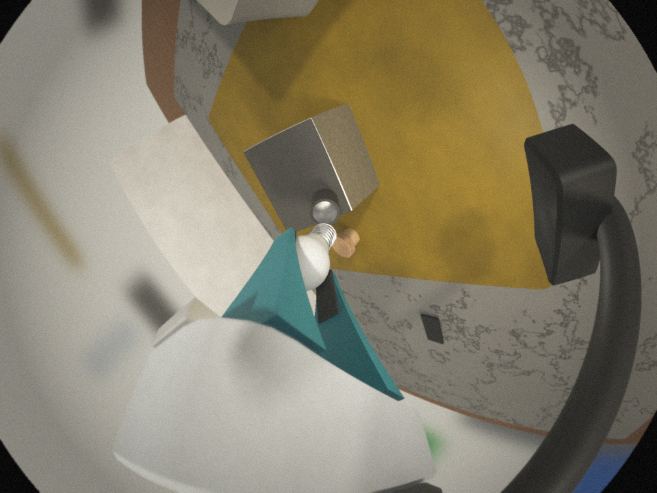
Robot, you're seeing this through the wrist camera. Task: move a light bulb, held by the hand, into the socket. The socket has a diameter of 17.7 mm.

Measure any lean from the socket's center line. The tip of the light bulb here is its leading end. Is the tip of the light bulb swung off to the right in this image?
Yes.

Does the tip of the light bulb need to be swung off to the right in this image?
No.

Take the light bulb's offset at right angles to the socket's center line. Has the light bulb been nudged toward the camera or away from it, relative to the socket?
Away from it

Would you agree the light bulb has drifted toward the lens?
No

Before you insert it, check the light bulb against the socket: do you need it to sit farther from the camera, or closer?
Closer
